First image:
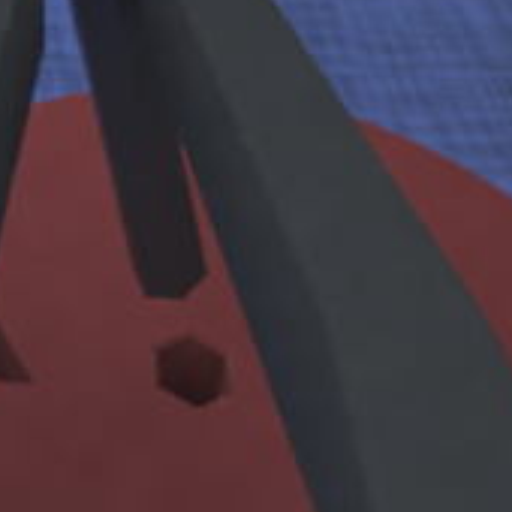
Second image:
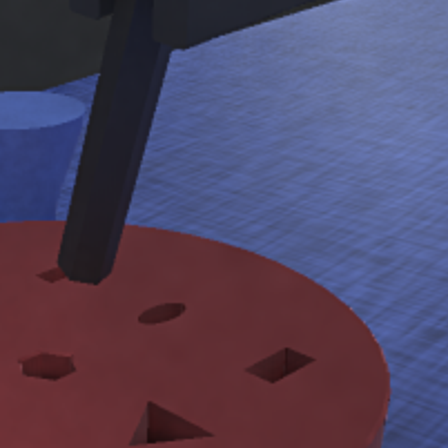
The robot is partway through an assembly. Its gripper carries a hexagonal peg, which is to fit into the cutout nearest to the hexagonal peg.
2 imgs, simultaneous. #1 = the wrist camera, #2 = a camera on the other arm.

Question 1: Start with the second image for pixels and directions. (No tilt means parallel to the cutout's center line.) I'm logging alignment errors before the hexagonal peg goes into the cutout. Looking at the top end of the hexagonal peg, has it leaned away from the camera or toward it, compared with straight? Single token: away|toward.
toward
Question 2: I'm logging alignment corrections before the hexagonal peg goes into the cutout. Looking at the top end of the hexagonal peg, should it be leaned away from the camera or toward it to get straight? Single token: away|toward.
away
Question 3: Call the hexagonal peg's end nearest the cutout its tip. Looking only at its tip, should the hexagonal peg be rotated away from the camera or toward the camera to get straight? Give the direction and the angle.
Toward the camera, 13.7°
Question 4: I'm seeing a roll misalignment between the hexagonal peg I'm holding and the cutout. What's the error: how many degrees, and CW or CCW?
16.2° CCW
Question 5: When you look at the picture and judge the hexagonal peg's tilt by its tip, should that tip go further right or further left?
The tip should go further right.
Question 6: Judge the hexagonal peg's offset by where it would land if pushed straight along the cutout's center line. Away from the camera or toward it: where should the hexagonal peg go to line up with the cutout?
Away from it
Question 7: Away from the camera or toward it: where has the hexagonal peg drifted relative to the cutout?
Toward it
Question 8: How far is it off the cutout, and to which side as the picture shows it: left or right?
6.8 mm to the right
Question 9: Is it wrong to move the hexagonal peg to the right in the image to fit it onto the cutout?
Yes
